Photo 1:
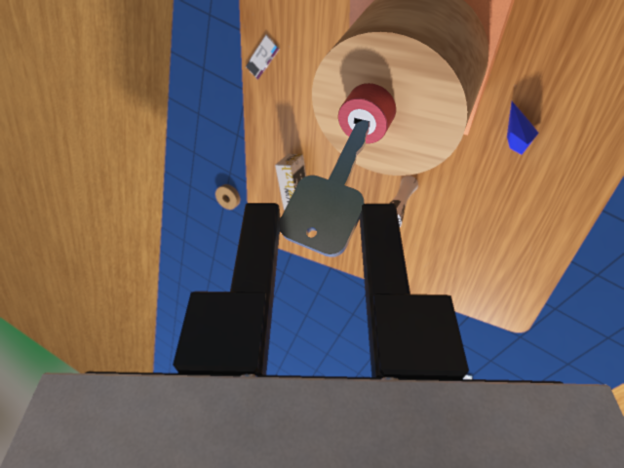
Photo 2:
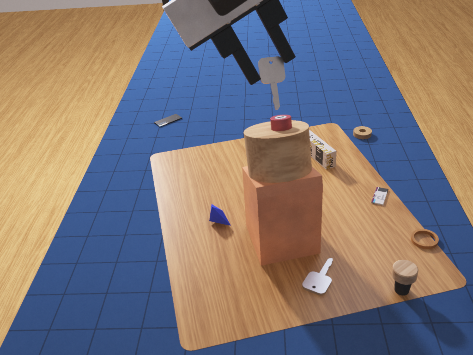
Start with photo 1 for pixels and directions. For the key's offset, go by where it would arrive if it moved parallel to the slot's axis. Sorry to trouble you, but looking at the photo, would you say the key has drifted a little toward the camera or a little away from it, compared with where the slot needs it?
toward
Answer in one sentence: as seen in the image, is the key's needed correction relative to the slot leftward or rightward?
Its needed correction is leftward.
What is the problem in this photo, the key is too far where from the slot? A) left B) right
B
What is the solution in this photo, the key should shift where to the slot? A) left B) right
A
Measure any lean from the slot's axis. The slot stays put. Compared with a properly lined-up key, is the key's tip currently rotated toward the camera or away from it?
The tip is rotated 21° toward the camera.
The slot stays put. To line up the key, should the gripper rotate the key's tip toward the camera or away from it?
Rotate the tip 21° away from the camera.
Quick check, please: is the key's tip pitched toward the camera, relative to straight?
Yes
